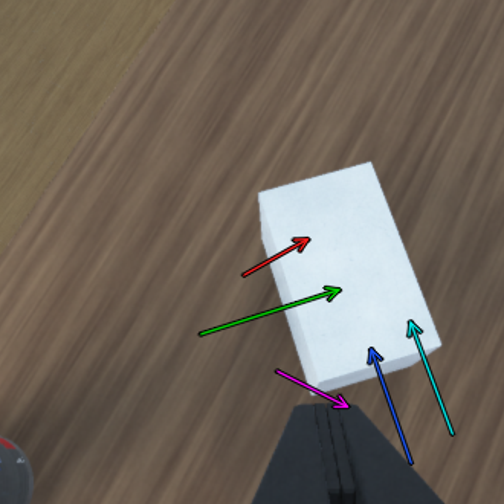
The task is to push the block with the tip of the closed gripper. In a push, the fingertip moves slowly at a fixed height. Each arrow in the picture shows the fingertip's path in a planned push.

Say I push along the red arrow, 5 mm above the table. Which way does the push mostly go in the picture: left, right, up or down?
right

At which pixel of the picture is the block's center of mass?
(339, 284)

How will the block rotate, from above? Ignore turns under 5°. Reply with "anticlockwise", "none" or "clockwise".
clockwise
